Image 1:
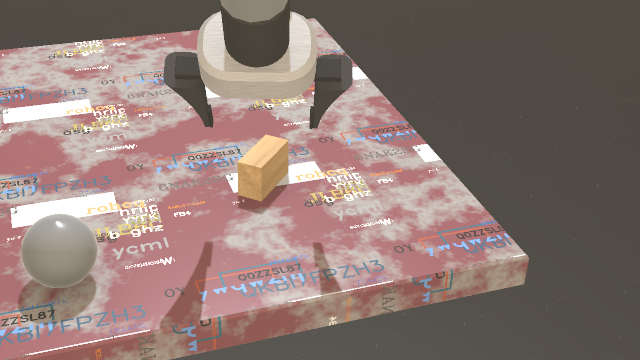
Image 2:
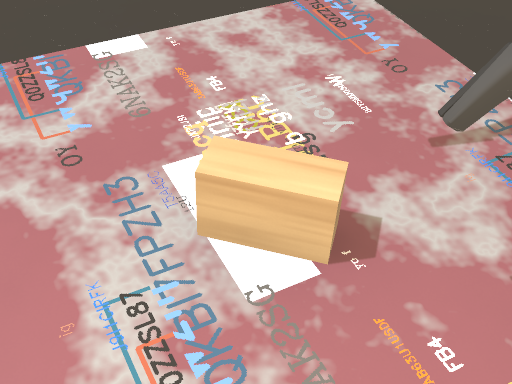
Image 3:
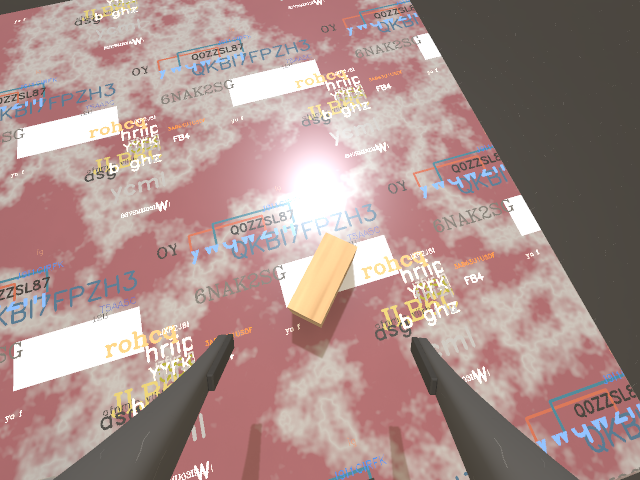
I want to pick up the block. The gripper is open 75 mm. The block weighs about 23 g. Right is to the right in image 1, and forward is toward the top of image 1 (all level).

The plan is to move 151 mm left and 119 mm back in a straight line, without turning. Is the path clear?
Yes
